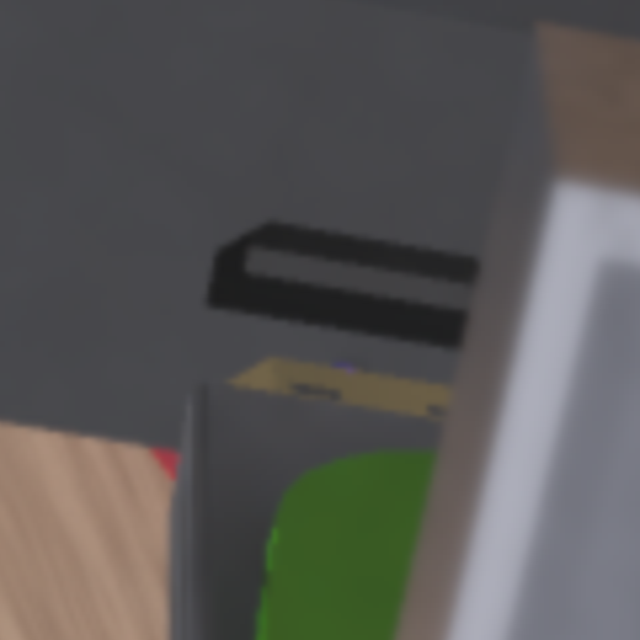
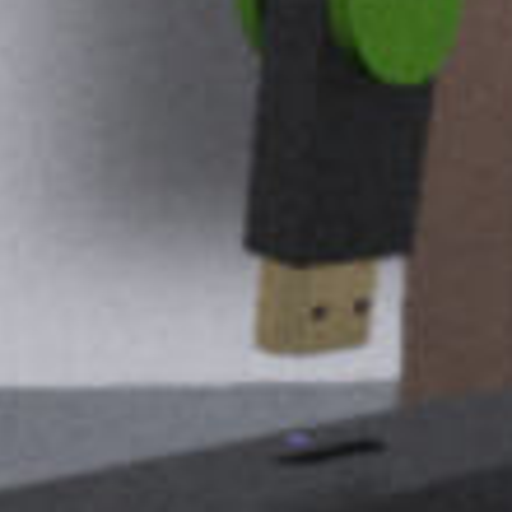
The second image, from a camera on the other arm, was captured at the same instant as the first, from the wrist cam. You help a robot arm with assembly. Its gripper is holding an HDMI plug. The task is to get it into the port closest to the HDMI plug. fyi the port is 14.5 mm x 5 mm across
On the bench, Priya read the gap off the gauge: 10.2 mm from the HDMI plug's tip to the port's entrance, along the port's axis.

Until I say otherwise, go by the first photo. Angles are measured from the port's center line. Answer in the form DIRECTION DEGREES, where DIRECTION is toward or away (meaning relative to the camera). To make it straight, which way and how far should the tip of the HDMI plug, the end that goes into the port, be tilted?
toward 7

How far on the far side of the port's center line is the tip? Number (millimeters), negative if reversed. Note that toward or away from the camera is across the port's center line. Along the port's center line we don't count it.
+2.2

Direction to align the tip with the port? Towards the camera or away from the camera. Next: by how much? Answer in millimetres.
towards, 2.2 mm

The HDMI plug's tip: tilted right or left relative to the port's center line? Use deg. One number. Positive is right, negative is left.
-2

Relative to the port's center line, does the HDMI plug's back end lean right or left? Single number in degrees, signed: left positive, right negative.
-2
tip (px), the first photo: (368, 419)
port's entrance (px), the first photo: (361, 285)
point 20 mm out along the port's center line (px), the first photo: (379, 473)
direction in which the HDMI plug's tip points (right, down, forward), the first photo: [-0.06, -0.32, 0.95]
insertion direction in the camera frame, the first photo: [-0.04, -0.43, 0.90]
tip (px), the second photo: (318, 346)
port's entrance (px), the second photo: (335, 452)
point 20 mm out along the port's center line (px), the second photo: (339, 246)
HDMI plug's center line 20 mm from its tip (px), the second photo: (342, 136)
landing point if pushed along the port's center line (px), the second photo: (316, 449)
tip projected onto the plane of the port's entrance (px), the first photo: (360, 327)
